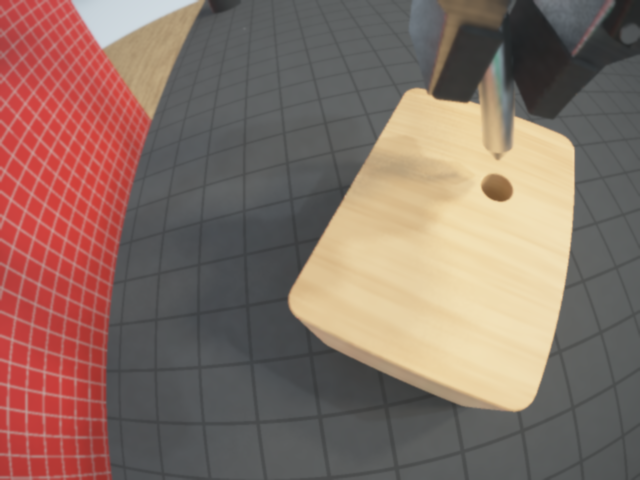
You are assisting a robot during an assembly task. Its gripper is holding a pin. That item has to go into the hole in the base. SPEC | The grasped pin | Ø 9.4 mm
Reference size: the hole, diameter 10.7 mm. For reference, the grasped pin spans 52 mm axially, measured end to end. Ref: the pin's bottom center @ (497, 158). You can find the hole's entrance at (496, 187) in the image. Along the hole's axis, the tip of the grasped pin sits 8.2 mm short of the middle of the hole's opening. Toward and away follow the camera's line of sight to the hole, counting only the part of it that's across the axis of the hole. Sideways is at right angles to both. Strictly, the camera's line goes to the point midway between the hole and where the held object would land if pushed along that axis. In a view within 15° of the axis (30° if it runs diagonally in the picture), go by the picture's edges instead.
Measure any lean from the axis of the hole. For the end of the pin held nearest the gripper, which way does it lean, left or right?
left
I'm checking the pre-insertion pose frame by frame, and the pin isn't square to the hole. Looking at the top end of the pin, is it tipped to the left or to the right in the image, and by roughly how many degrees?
To the left, about 15°
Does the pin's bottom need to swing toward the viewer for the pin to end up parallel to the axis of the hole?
No
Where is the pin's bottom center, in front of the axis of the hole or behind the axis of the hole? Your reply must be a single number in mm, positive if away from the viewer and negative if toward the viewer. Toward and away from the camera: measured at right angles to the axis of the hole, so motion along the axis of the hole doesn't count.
+3
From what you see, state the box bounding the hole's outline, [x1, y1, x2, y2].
[480, 173, 512, 201]
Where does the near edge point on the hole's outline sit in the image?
(491, 199)
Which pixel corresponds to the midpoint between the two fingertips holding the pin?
(483, 68)
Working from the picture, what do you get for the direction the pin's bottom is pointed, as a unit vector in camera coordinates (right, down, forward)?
[0.36, 0.60, 0.72]
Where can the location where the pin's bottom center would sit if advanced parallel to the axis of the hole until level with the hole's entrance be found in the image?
(491, 175)
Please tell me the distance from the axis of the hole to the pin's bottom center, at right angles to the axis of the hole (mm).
5
